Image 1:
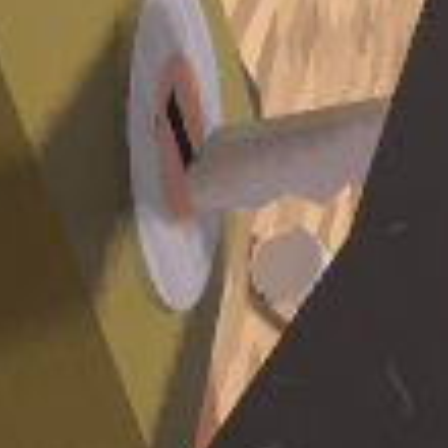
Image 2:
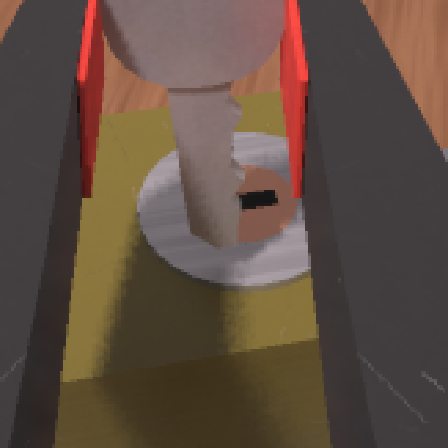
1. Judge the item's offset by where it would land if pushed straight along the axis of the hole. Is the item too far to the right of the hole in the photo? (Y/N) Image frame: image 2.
N
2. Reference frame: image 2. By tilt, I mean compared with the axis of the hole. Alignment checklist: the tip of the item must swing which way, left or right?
left
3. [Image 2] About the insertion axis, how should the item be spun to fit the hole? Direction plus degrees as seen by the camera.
CCW 10°
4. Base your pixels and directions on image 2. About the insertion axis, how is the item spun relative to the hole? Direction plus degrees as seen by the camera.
CW 10°
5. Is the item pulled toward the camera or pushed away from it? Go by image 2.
pulled
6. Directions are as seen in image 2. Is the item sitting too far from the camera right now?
No
